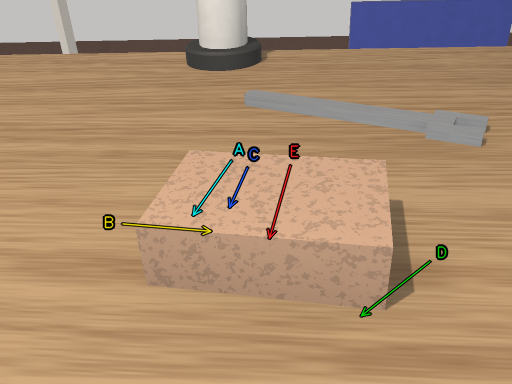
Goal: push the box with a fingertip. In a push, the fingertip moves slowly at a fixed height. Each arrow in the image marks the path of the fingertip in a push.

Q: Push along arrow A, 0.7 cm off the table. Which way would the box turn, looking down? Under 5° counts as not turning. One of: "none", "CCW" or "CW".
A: CCW
